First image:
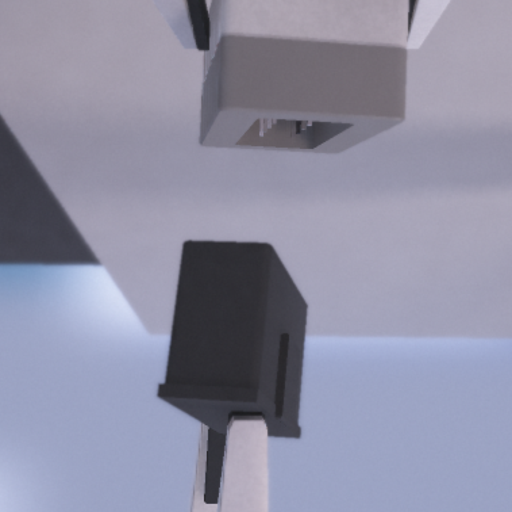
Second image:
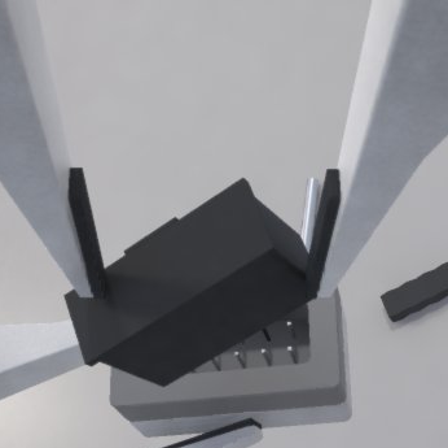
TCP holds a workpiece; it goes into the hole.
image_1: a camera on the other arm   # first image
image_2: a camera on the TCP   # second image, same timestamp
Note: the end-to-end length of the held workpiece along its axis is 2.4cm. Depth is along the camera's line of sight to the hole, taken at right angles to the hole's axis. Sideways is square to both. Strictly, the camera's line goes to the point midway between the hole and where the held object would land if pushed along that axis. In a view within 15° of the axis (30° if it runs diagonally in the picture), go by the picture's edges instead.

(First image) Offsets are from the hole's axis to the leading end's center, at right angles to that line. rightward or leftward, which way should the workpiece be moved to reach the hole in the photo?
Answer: rightward

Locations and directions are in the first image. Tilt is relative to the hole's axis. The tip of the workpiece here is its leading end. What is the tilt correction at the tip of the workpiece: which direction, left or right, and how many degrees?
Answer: Left, 3°

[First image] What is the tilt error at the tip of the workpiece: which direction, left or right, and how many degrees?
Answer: Right, 3°

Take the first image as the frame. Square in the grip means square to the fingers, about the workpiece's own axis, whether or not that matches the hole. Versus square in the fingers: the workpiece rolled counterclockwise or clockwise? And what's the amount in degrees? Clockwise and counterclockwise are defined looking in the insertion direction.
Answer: 21° counterclockwise

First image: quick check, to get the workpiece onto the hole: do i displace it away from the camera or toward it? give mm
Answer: toward the camera, 6.3 mm

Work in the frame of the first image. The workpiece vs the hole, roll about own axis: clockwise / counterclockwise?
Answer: counterclockwise

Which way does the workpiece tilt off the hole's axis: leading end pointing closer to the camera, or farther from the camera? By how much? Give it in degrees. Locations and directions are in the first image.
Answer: 17° farther

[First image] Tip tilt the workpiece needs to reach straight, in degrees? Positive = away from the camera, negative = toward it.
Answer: -17°

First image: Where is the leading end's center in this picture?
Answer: [251, 275]

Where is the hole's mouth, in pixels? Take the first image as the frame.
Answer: [288, 135]

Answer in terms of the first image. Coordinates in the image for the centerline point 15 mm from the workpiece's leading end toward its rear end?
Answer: [242, 362]

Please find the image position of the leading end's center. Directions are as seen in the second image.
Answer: [228, 311]

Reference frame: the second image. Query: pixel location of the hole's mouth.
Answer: [222, 339]

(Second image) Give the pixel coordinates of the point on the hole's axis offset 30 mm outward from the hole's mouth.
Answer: [187, 281]

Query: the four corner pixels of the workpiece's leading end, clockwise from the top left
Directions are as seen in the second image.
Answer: [140, 329], [298, 231], [326, 292], [161, 389]

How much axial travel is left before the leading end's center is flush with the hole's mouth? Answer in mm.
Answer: 23.9 mm

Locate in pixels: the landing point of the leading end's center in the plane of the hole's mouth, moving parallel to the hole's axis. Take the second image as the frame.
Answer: [252, 355]

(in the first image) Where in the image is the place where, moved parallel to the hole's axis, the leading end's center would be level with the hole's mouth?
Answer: [257, 138]

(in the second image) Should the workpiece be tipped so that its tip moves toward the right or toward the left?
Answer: Its tip should move toward the left.

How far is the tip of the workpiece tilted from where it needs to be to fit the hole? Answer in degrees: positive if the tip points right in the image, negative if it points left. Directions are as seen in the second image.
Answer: +17°
